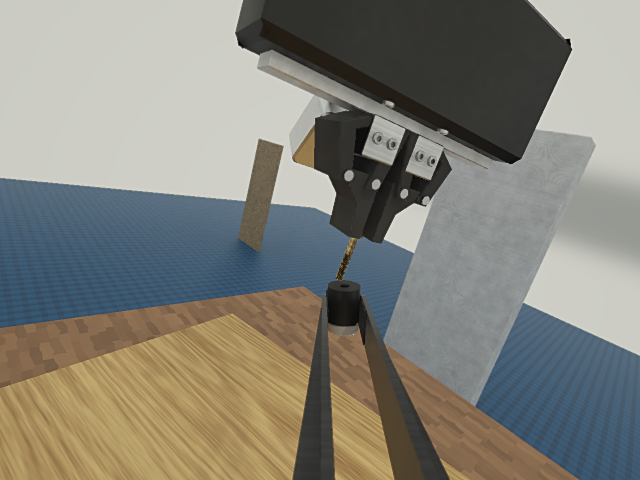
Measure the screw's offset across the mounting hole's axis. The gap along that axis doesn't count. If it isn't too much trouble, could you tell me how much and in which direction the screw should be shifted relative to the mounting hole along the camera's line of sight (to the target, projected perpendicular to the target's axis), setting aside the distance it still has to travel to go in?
5 mm toward the camera

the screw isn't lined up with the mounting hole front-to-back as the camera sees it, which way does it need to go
forward, toward the camera

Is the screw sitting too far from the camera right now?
Yes

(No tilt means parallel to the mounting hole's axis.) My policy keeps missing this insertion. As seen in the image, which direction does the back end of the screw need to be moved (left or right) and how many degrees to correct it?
Left, 18 degrees

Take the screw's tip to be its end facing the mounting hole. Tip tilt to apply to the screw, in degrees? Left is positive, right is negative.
-18°

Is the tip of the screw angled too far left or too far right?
Too far left

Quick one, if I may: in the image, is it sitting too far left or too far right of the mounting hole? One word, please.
left

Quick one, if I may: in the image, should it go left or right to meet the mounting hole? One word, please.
right

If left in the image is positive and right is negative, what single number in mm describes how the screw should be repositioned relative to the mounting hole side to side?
-3 mm
